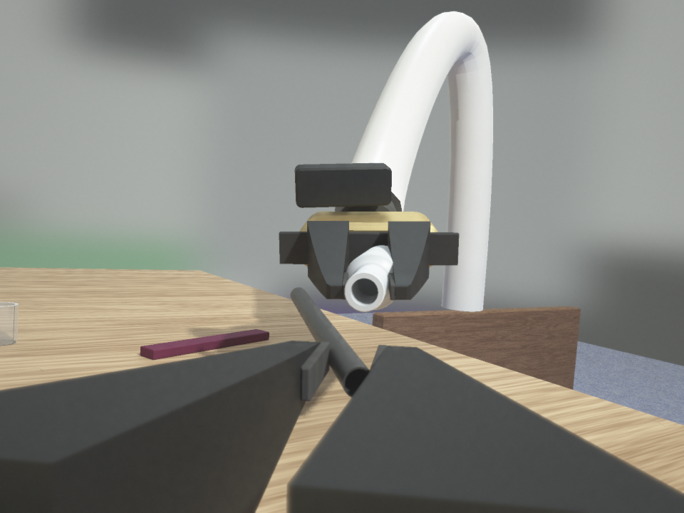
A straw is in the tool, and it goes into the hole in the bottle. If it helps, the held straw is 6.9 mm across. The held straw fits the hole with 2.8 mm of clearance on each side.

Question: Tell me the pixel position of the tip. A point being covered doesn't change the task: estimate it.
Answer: [298, 295]
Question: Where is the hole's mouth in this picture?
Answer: [364, 292]
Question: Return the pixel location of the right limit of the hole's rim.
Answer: [378, 292]
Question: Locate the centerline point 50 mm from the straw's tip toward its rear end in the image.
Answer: [313, 317]
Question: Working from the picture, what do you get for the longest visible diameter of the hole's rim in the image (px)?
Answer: 28 px
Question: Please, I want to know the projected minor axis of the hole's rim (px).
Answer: 27 px
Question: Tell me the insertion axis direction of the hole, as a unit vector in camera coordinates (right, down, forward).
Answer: [0.15, -0.08, 0.99]
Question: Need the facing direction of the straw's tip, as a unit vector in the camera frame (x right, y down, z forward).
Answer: [-0.18, -0.08, 0.98]
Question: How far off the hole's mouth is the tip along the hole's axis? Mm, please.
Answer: Unclear from nearly end-on: about 2 to 28 mm. A side view would settle it.
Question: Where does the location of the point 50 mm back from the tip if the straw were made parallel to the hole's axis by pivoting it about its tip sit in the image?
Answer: [265, 317]
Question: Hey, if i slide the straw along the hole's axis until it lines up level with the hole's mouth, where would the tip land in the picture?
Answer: [306, 289]
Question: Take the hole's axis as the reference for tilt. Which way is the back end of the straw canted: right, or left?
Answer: It's canted right.
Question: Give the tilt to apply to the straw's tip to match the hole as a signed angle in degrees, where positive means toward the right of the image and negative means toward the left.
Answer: +19°
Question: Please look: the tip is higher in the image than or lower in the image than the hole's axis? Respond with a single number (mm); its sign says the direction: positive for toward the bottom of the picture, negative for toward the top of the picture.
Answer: 0
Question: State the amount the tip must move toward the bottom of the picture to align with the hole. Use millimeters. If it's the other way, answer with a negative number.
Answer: 0
